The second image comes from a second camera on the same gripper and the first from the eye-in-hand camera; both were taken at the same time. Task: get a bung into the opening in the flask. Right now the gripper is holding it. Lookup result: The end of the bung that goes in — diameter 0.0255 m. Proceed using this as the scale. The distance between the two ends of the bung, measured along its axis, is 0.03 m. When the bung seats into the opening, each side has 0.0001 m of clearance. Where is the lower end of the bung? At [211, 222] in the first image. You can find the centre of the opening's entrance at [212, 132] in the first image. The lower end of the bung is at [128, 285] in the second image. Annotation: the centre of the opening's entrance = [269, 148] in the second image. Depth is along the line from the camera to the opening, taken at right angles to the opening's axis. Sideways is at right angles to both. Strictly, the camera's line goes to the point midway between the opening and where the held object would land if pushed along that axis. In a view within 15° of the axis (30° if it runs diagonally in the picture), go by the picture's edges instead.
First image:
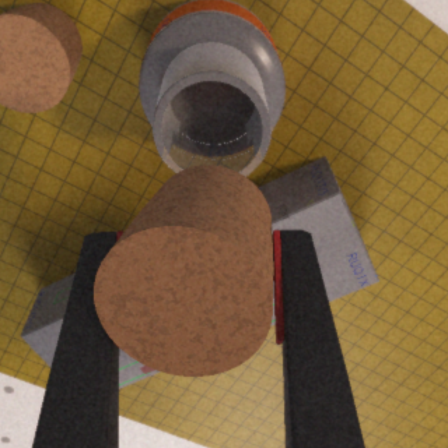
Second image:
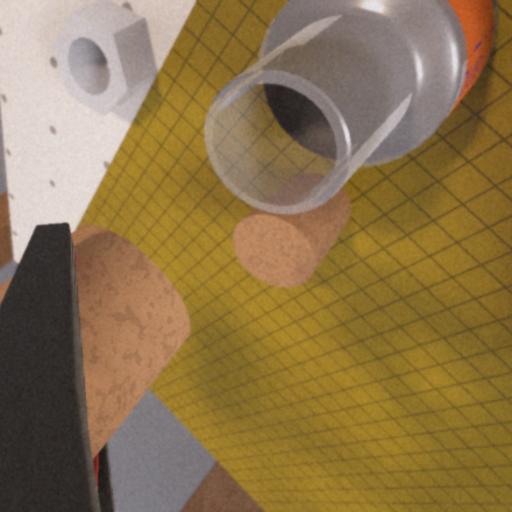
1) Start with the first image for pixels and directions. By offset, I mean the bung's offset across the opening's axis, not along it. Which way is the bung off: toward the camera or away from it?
Away from the camera, 1.4 mm.
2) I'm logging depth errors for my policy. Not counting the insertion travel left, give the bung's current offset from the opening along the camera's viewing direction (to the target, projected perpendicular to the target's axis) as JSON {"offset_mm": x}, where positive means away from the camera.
{"offset_mm": 1.4}
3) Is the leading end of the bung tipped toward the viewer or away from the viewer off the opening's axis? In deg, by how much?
away, 3°
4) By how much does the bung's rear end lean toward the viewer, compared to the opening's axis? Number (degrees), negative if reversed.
3
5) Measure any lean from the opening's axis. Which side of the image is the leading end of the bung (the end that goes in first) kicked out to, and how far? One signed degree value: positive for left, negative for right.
-8°
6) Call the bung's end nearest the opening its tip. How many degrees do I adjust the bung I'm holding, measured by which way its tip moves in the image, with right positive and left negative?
-8°
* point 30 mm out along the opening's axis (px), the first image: [211, 182]
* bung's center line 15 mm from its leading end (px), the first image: [199, 260]
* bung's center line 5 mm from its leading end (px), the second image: [106, 307]
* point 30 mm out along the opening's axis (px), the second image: [180, 229]
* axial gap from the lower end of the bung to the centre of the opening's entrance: 45.5 mm
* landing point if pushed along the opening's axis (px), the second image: [276, 150]
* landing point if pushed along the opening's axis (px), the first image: [212, 137]
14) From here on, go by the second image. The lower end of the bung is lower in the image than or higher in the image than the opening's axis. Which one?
lower
